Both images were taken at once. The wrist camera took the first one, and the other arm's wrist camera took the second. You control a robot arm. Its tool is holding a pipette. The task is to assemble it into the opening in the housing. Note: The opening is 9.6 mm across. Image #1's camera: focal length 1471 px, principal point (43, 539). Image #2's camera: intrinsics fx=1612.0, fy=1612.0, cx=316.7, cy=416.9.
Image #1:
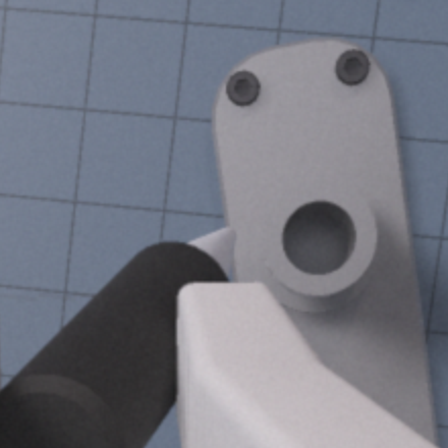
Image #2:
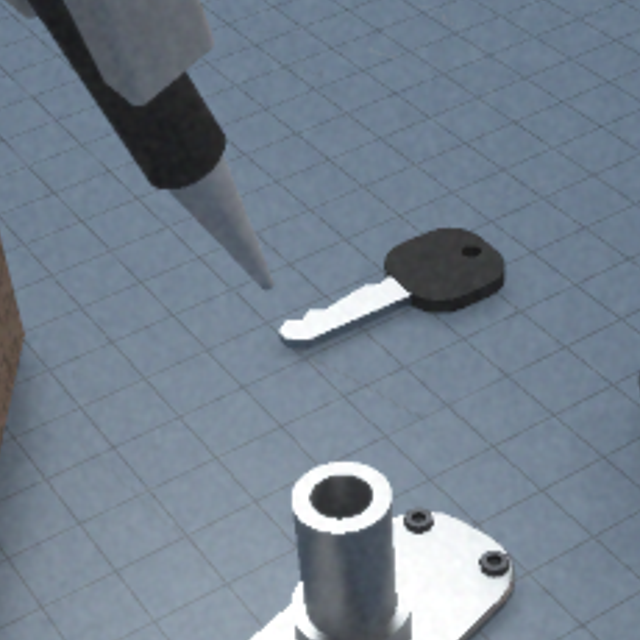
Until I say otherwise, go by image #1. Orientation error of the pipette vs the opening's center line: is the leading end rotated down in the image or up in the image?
Up

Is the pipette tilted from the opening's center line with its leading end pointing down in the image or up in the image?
Up

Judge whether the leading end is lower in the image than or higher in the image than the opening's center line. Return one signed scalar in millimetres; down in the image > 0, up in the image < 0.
1.5

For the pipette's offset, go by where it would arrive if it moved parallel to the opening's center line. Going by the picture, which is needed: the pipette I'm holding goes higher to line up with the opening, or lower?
higher

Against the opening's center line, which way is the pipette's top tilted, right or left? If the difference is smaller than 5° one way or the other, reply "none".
Left

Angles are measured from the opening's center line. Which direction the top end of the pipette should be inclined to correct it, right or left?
It should be inclined to the right.
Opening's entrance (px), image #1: (318, 238)
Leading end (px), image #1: (228, 235)
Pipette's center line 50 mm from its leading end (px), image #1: (93, 397)
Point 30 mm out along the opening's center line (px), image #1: (325, 222)
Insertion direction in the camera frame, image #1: [0.16, -0.14, 0.98]
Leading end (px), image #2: (268, 285)
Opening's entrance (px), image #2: (341, 496)
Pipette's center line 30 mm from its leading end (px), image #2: (162, 120)
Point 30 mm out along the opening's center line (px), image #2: (327, 339)
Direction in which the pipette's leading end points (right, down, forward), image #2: [0.42, 0.64, 0.65]
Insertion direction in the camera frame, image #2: [0.07, 0.74, 0.67]
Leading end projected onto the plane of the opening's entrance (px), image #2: (289, 465)
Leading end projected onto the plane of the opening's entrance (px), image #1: (237, 250)
